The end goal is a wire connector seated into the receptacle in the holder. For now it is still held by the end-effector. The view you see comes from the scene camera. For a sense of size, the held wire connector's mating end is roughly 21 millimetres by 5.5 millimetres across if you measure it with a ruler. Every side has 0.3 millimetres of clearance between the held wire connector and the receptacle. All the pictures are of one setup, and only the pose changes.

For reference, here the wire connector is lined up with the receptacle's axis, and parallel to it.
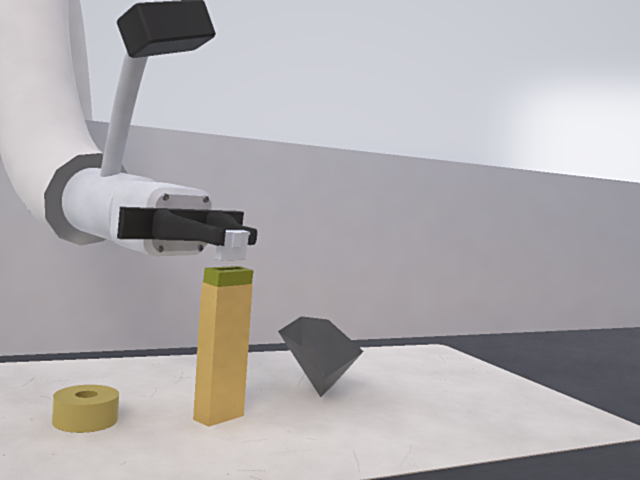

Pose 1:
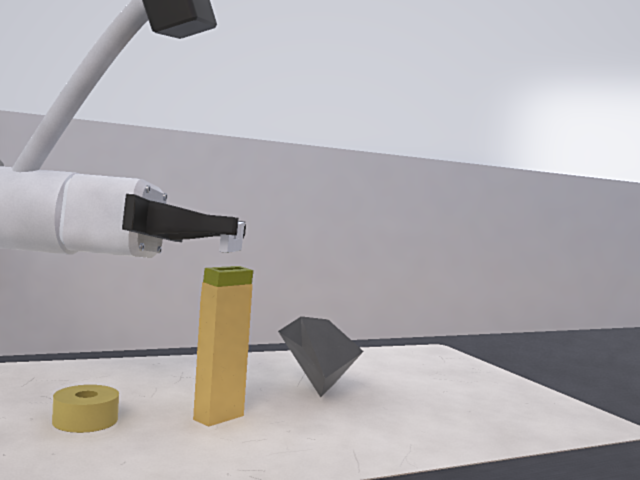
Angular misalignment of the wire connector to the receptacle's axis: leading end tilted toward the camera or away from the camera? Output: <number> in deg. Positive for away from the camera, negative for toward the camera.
-1.6

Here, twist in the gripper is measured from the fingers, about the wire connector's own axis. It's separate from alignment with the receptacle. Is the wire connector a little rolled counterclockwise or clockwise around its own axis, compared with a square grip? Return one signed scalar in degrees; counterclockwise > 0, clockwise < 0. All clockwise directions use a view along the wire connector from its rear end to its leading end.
-13.0

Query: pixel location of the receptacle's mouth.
(229, 268)

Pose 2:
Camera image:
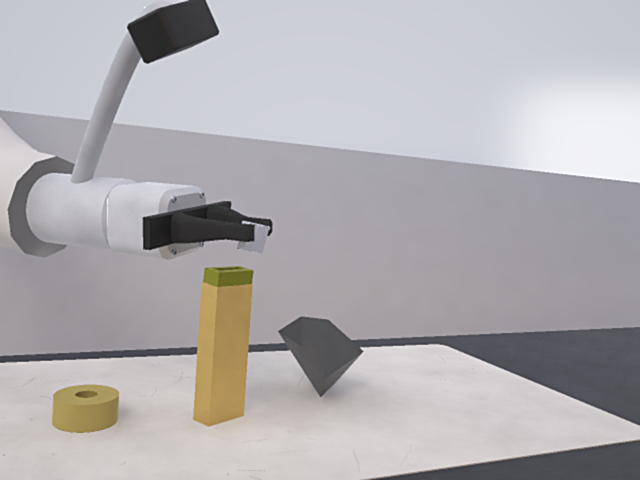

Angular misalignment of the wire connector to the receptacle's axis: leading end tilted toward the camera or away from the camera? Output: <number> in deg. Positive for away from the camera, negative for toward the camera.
-4.3

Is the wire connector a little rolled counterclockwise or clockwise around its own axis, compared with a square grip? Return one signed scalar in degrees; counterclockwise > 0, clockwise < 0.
-13.5

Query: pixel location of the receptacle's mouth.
(229, 268)
